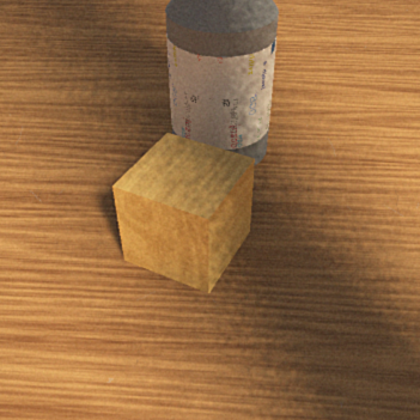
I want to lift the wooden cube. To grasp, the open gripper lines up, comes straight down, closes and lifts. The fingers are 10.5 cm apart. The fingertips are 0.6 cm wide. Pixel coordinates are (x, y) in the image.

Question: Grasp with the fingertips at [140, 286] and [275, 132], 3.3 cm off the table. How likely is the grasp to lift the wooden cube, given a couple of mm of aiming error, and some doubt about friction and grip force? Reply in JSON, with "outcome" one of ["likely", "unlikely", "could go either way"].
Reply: {"outcome": "likely"}
